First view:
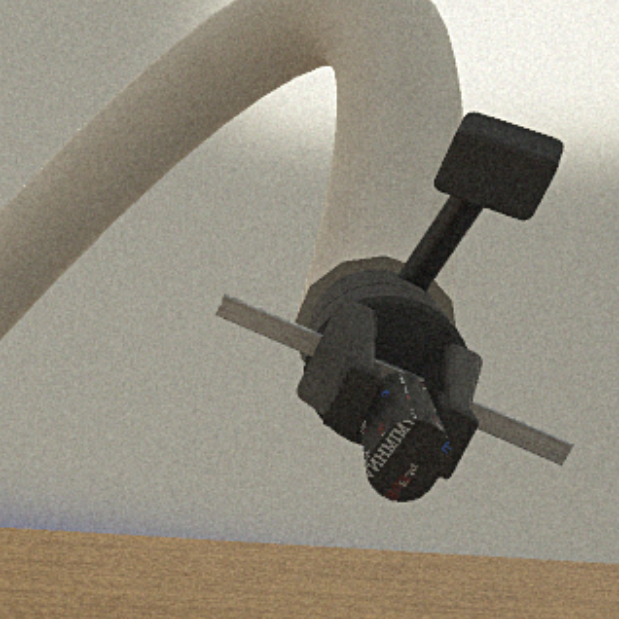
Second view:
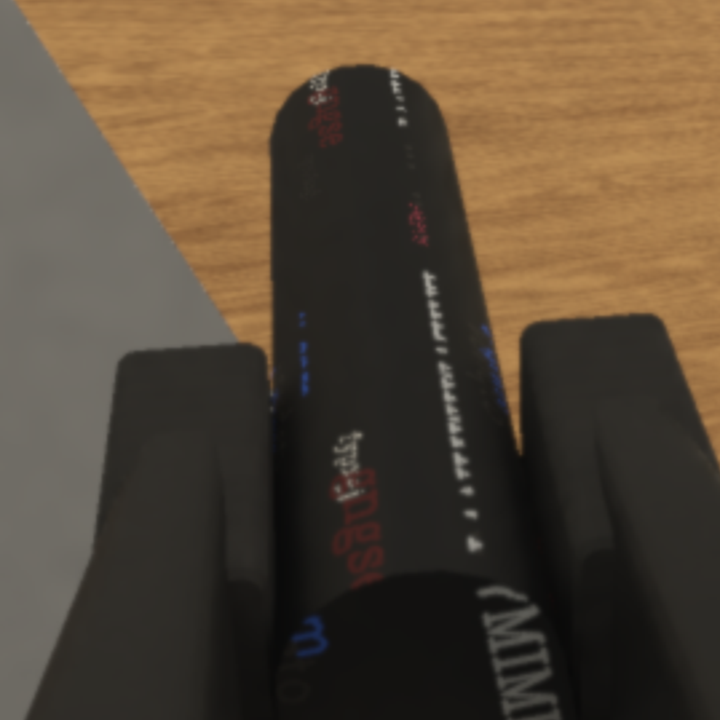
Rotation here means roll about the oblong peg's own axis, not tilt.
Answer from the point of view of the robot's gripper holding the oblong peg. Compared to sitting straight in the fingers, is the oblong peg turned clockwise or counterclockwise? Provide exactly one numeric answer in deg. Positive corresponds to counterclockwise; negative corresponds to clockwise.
8.7
